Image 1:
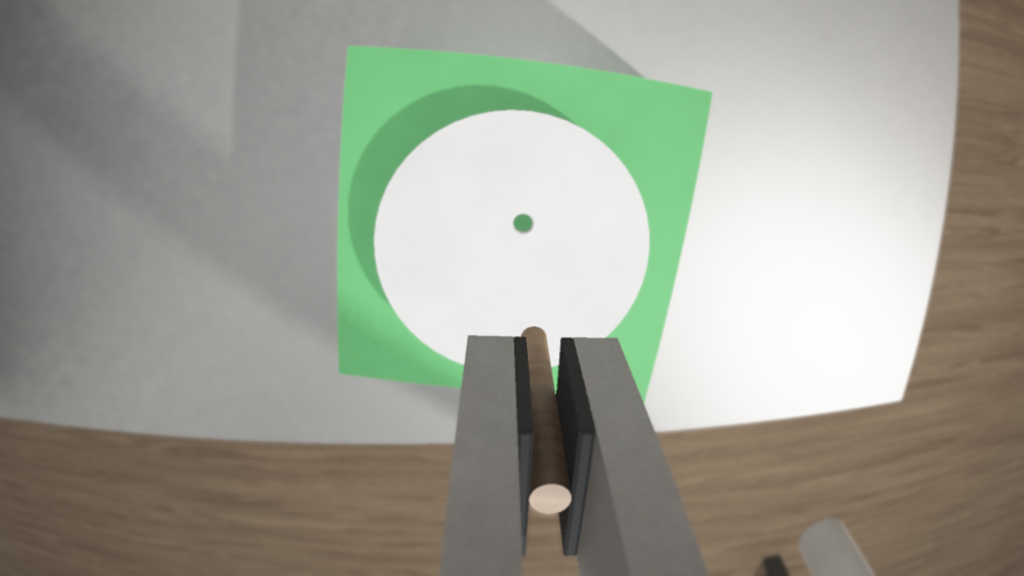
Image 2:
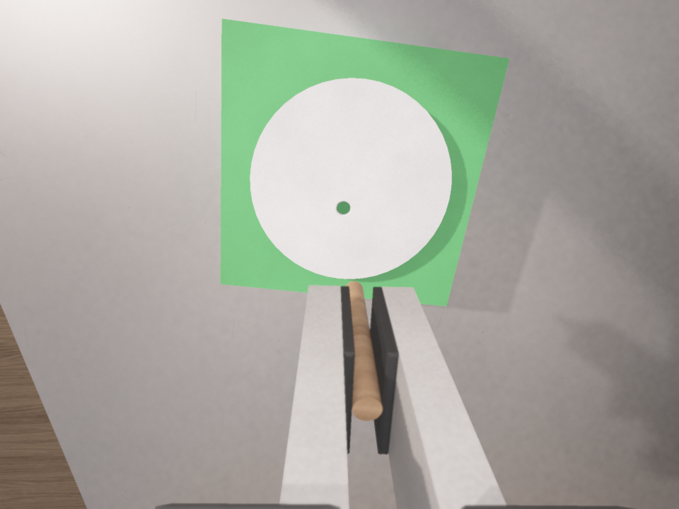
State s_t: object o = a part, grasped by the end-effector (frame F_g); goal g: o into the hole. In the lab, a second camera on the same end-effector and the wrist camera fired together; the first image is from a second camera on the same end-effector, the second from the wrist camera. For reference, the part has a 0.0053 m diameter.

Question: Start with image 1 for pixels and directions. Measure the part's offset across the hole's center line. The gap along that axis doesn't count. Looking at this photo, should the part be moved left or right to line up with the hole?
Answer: It should be moved right.
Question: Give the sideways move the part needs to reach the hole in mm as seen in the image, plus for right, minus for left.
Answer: +1 mm
